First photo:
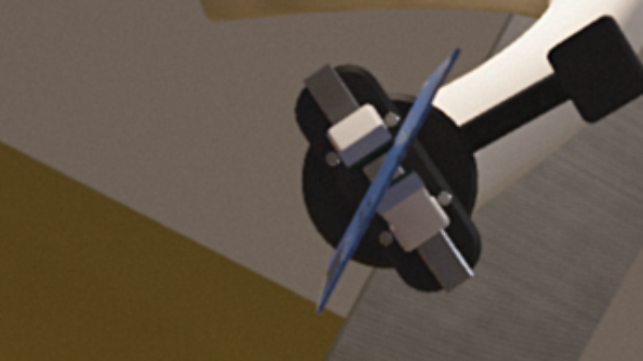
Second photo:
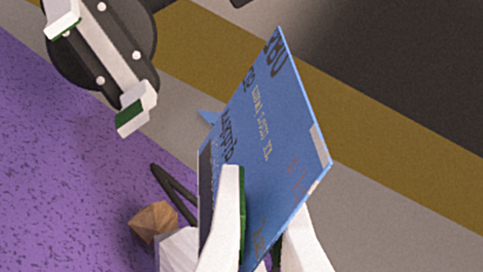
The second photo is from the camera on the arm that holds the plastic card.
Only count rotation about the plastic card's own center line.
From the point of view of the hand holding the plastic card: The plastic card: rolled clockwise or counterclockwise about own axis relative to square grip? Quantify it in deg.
28° clockwise

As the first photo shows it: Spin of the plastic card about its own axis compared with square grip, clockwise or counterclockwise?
Counterclockwise

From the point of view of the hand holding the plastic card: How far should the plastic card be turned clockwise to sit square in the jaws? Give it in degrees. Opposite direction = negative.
-28

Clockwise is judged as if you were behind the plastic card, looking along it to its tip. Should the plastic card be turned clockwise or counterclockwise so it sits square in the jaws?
Counterclockwise
